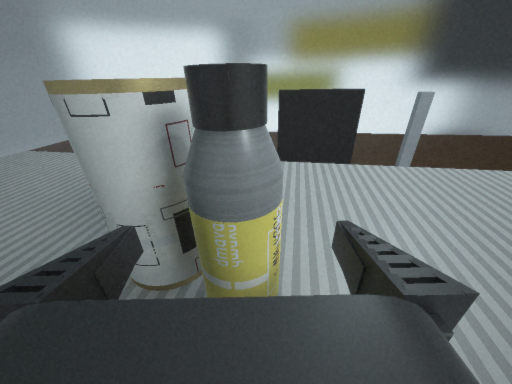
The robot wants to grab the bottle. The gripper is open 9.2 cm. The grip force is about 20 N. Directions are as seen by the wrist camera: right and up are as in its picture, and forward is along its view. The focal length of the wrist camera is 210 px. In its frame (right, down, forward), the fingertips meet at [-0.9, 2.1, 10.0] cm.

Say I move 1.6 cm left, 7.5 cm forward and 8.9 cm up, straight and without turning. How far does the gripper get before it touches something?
About 1.5 cm

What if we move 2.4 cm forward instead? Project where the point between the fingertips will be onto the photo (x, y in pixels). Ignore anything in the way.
[240, 227]

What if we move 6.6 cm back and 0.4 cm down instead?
[198, 346]

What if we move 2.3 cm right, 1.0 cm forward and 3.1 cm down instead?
[282, 291]

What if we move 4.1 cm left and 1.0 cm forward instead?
[159, 232]
